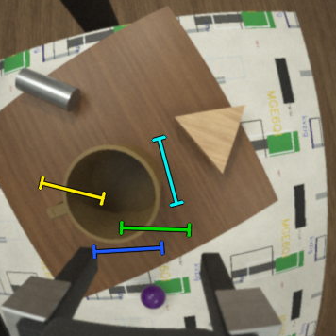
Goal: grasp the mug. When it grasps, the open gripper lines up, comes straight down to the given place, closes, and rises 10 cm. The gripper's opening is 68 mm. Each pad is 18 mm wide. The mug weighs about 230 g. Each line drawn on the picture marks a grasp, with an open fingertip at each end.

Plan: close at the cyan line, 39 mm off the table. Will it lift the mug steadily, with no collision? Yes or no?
No
